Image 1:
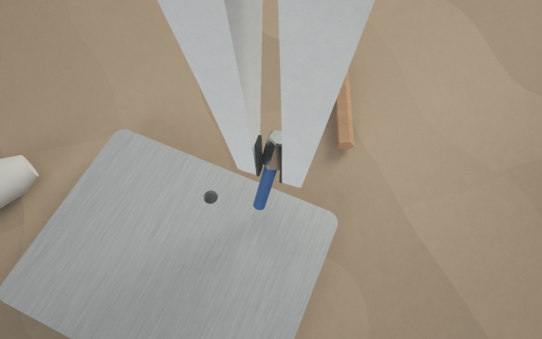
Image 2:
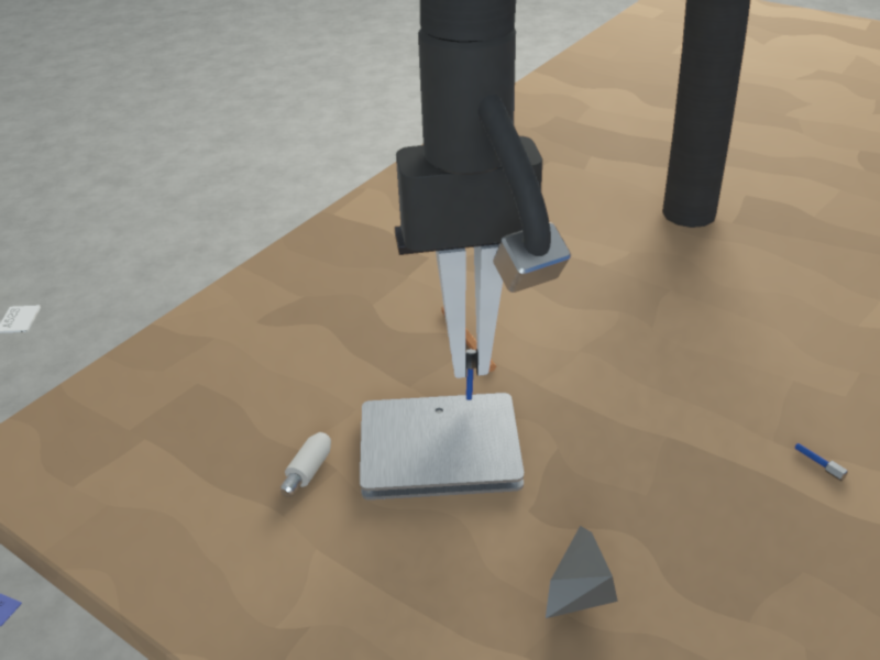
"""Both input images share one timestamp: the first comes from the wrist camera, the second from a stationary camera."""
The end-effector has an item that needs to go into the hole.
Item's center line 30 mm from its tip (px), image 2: (470, 357)
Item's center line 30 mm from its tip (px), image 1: (277, 147)
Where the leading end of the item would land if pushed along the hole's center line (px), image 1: (259, 213)
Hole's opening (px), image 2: (439, 410)
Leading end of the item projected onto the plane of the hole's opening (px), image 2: (469, 407)
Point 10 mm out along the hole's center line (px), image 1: (207, 186)
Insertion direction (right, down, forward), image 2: [0.03, 0.79, 0.61]
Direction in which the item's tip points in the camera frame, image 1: [-0.22, 0.69, 0.69]
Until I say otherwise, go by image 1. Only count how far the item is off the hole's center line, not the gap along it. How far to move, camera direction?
11 mm away from the camera.
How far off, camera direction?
11 mm too close to the camera.
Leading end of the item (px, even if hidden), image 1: (258, 206)
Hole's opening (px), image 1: (210, 197)
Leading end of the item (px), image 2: (469, 399)
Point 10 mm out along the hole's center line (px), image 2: (438, 399)
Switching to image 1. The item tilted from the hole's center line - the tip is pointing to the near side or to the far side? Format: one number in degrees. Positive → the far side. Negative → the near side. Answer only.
-14
